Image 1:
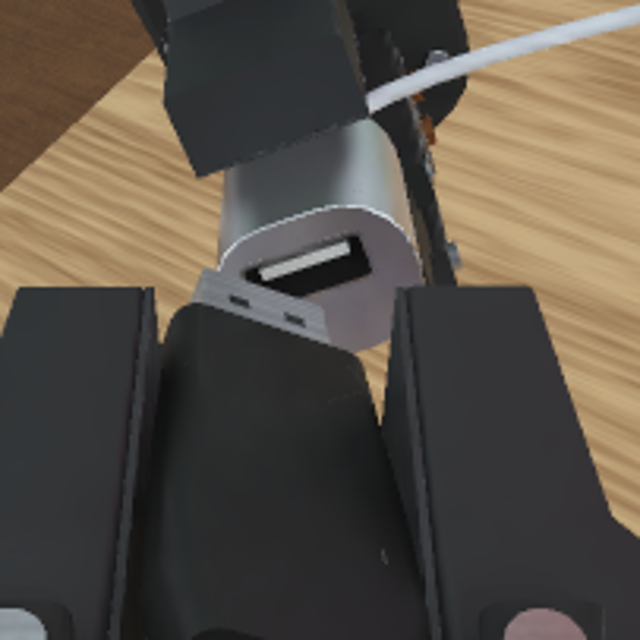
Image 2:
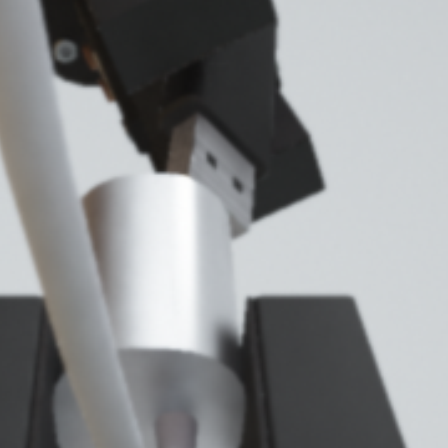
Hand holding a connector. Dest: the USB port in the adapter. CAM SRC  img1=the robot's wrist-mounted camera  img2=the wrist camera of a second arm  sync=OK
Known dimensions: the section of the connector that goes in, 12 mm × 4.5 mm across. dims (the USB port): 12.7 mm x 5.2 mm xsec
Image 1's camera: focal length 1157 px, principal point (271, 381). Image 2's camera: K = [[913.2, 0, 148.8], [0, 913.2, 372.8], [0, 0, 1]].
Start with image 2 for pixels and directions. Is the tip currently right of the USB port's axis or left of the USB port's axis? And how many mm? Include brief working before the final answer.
Tip at (207, 212), USB port at (171, 253)
Gap along the axis ≈ 11.9 mm
Pushed straight in, it lands at (211, 277)
Its miss has a component of 39.2 px right
Scale that way ≈ 8.65 px/mm
Offset = 39.2 / 8.65 = 4.5 mm
Answer: right, 4.5 mm
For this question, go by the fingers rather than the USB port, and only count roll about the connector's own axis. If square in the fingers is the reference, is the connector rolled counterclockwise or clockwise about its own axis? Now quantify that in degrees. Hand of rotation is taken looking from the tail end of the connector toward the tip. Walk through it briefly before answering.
Across its tip, its midline runs from (194, 220) to (221, 205)
Square in the fingers, that would run from (190, 216) to (224, 209)
So it's rolled about 21° clockwise
Answer: clockwise, 21°
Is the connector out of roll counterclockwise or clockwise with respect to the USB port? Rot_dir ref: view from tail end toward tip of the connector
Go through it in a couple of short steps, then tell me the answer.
Across its tip, its midline runs from (194, 220) to (221, 205)
Matched to the USB port, that would run from (189, 211) to (225, 214)
So it's rolled about 43° clockwise
Answer: clockwise
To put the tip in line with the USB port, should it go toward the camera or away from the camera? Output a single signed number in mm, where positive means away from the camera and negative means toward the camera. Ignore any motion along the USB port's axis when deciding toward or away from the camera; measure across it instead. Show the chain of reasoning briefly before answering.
Image 2: tip at (207, 212), USB port at (171, 253)
Image 1: tip at (255, 307), USB port at (307, 272)
Let g be the gap along the axis, d the offset away from image 2's camera, and s the offset to the right in image 2
s ≈ 4.5 mm
In image 2 it looks 4.9 mm out along the axis: 0.66 g - 0.75 d + 0.02 s = 4.9
In image 1 it looks -5.1 mm across the axis (right is positive): -0.97 d - 0.24 s = -5.1
Solving: g = 12.0 mm, d = 4.1 mm
Answer: -4.1
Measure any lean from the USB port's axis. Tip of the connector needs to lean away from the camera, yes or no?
No
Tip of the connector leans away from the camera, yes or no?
Yes
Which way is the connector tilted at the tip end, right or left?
Left
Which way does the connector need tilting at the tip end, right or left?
Right
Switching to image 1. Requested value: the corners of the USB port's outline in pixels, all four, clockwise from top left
(241, 271), (357, 232), (373, 273), (260, 310)
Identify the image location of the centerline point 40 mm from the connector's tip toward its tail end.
(283, 558)
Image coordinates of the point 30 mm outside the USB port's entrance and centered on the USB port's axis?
(316, 454)
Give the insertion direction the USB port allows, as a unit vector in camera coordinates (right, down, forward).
[0.00, -0.58, 0.81]
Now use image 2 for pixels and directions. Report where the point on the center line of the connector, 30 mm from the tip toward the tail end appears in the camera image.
(223, 63)
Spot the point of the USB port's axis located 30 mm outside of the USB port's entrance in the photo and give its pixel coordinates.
(168, 105)
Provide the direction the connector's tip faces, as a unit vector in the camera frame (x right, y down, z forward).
[-0.11, 0.82, -0.57]
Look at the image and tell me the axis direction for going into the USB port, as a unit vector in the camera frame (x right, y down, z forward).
[0.00, 0.76, -0.65]
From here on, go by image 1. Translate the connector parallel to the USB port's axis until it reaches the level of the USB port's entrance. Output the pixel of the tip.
(256, 245)
